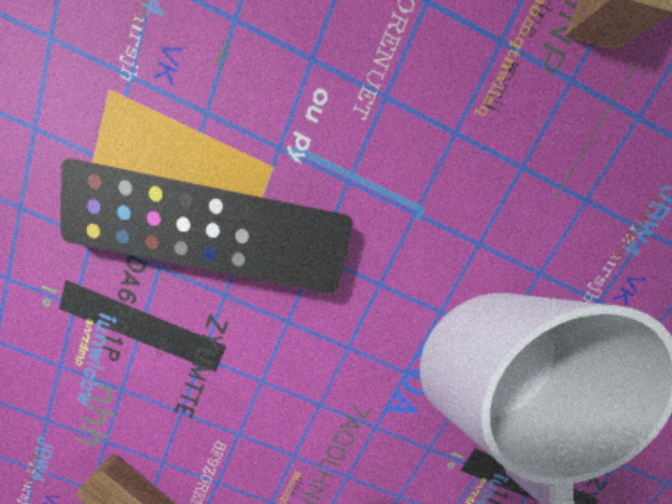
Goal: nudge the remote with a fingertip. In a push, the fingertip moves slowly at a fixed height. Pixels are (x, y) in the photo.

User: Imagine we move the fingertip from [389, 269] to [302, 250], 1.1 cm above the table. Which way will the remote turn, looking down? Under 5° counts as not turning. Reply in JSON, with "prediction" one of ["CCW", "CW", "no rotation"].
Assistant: {"prediction": "no rotation"}
